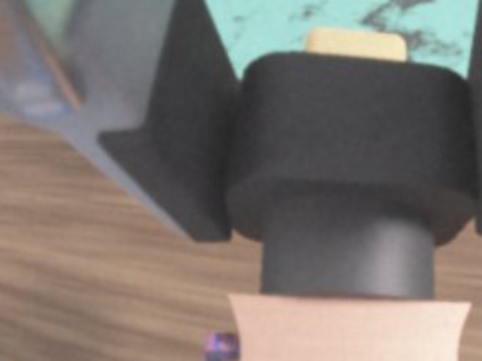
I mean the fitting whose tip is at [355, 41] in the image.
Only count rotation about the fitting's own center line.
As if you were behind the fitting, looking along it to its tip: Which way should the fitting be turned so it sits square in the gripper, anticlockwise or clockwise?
anticlockwise
